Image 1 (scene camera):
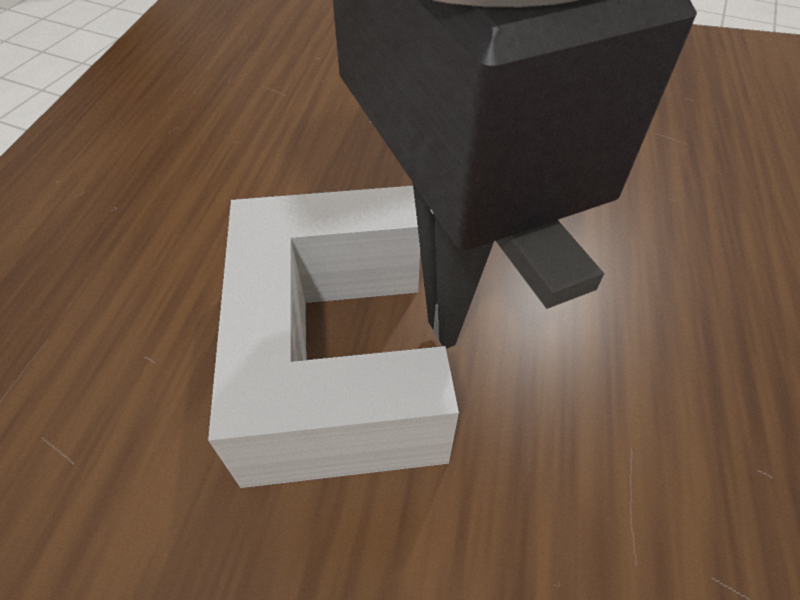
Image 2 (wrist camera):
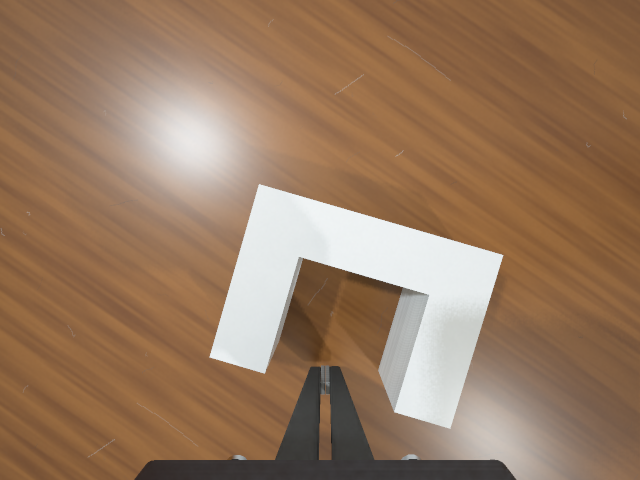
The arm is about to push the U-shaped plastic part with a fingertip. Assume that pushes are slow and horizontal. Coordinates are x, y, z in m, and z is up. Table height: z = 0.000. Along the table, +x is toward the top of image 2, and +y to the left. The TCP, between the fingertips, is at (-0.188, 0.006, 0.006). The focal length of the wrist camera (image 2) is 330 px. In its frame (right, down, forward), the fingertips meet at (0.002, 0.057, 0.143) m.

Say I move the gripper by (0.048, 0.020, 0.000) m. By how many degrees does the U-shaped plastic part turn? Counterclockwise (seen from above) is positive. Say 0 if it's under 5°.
-27
